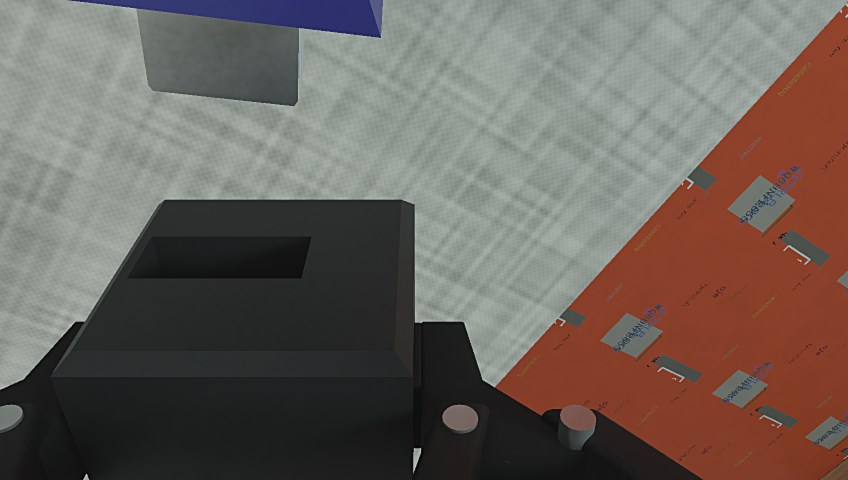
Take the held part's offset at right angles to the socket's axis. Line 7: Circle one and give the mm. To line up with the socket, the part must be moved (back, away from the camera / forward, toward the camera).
Forward, toward the camera, 16.8 mm
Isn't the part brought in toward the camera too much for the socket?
No
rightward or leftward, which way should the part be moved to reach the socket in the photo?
leftward
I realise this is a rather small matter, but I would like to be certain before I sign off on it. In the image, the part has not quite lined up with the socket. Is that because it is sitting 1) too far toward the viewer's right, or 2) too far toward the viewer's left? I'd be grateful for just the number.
1
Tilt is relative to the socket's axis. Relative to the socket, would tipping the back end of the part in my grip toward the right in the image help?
No
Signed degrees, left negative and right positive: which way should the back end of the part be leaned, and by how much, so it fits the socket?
-4°
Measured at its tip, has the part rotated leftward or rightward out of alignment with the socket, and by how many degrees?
Leftward, 4°
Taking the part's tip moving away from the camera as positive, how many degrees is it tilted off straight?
15°
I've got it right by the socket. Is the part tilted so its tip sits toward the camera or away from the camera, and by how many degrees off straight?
Tip away from the camera, 15°
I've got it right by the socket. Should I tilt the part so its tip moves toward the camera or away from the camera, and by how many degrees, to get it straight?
Tip toward the camera, 15°
